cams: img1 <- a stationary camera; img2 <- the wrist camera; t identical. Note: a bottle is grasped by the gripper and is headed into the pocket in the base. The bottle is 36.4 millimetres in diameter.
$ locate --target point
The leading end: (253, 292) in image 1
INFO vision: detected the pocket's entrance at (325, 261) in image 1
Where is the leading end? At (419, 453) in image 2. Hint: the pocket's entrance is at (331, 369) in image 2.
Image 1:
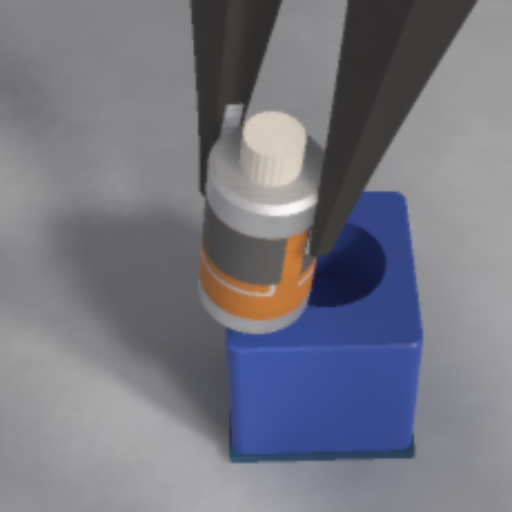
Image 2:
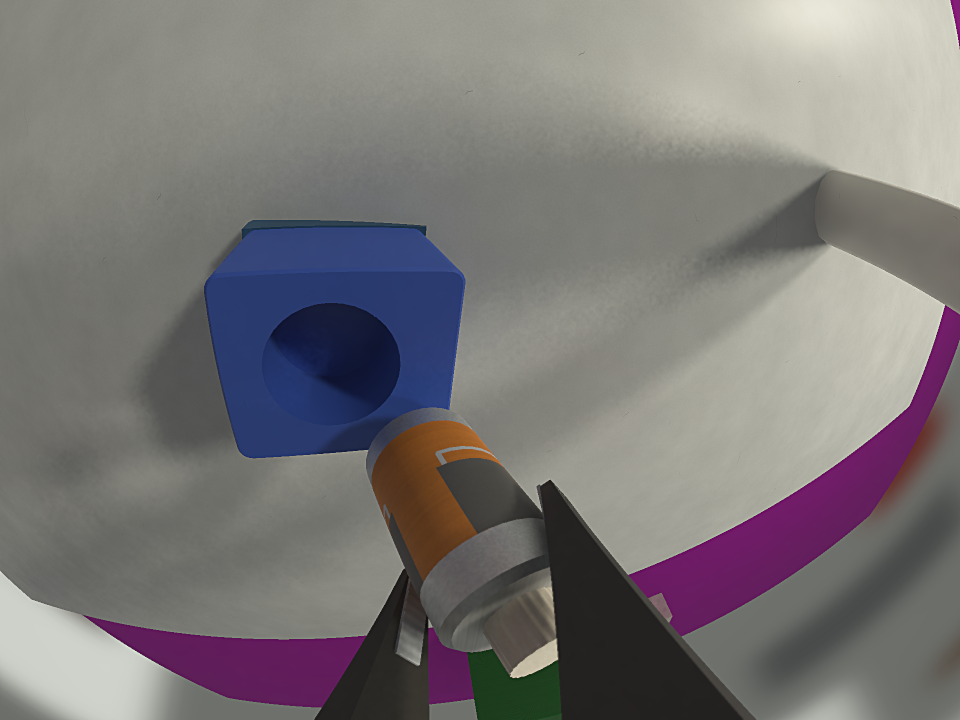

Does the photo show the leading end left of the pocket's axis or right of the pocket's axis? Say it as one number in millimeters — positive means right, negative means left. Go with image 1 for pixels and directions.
-24
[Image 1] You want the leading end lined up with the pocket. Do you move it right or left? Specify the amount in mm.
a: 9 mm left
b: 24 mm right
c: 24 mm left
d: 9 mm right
b
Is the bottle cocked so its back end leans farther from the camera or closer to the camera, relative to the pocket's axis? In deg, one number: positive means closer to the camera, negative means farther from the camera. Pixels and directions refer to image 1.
5.6
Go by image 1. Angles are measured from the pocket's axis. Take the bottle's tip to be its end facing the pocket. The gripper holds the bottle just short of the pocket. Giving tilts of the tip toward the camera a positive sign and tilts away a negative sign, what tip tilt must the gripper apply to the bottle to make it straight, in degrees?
+5.6°
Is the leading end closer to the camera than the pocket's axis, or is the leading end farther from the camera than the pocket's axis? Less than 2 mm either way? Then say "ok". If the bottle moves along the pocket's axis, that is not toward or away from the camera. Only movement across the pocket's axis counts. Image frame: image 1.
closer
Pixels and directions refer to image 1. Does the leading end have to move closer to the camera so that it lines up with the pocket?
no
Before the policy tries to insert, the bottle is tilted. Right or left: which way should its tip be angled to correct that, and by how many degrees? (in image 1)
Right, 6.0 degrees
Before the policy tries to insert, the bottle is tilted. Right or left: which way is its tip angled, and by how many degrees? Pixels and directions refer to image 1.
Left, 6.0 degrees
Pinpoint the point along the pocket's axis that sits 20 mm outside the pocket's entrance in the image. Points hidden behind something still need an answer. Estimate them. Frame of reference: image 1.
(326, 220)
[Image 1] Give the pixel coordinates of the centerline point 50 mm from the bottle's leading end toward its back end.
(266, 191)
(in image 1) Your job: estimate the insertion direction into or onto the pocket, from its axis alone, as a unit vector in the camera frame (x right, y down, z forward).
[-0.01, 0.63, 0.78]
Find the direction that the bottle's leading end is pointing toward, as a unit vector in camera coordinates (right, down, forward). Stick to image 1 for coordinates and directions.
[-0.12, 0.55, 0.83]
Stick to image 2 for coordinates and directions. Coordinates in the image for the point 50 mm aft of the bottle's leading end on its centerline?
(492, 572)
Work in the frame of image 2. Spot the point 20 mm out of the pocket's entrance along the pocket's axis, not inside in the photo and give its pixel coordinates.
(333, 409)
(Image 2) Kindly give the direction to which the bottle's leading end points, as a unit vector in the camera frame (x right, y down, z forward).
[-0.45, -0.40, 0.80]
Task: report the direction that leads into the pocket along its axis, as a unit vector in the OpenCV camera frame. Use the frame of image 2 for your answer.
[-0.34, -0.50, 0.80]
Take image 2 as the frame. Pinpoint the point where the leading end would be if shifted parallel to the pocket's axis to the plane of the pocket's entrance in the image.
(410, 427)
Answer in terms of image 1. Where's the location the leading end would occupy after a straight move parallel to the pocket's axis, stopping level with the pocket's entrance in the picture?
(254, 318)
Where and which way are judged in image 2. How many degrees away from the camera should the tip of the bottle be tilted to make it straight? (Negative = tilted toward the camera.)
-4.8°
